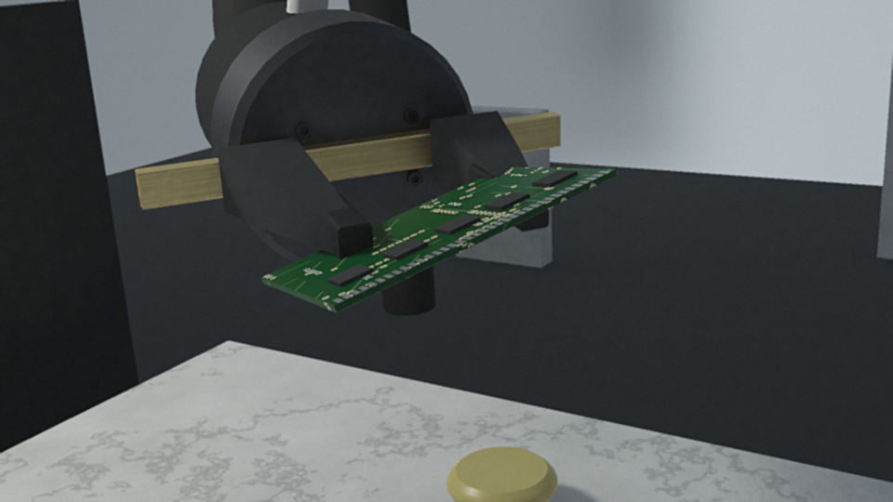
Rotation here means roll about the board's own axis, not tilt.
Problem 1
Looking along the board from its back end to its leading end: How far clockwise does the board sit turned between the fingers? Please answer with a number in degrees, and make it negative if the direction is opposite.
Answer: 13.5
